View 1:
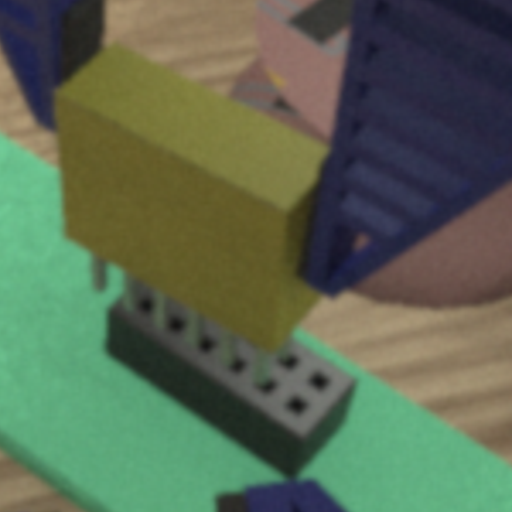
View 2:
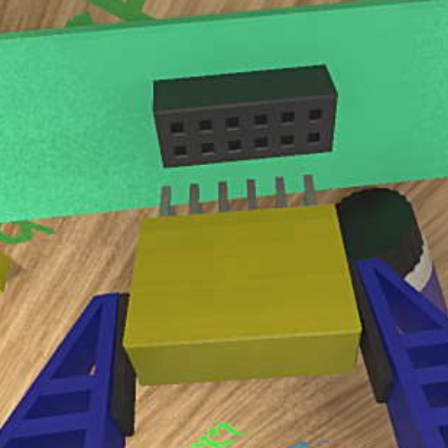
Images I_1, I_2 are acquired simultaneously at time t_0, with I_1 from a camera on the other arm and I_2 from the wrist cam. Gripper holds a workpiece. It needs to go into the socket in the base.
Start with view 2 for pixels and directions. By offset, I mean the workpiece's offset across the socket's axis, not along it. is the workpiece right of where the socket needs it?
no

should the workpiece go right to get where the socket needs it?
yes

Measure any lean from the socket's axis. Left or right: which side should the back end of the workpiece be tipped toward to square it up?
Right

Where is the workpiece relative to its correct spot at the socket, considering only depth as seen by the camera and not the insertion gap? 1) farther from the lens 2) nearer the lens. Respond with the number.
1

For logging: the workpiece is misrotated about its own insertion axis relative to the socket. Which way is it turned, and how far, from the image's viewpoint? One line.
counterclockwise 2 degrees
